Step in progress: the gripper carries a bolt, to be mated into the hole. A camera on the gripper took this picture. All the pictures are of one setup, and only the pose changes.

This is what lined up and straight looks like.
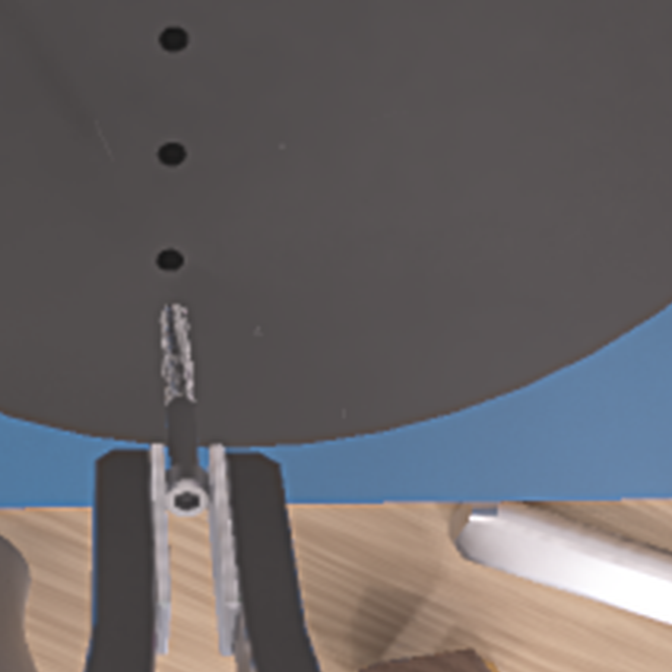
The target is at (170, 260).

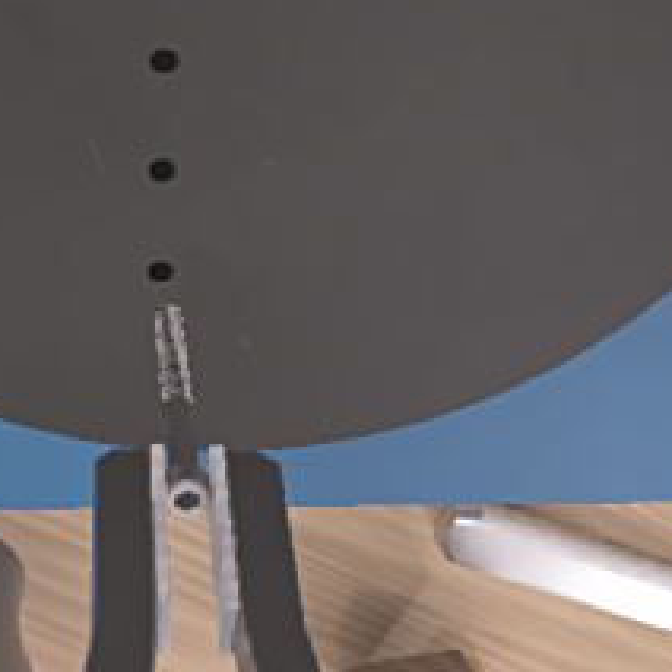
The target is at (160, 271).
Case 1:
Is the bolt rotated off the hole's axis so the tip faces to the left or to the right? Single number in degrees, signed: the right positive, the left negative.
-2
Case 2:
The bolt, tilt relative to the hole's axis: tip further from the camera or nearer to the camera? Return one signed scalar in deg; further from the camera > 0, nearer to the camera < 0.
0
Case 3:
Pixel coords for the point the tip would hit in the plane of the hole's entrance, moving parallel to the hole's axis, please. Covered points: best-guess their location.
(162, 236)

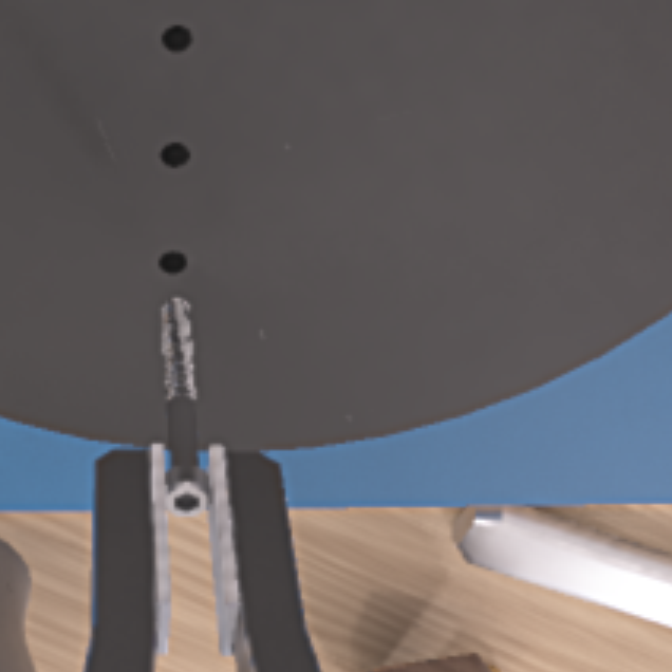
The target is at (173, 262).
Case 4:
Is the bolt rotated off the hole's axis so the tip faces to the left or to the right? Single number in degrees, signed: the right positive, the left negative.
1
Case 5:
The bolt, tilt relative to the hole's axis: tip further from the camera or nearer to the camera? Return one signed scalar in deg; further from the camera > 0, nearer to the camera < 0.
-3
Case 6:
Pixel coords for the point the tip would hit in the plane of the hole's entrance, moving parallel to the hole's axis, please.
(171, 262)
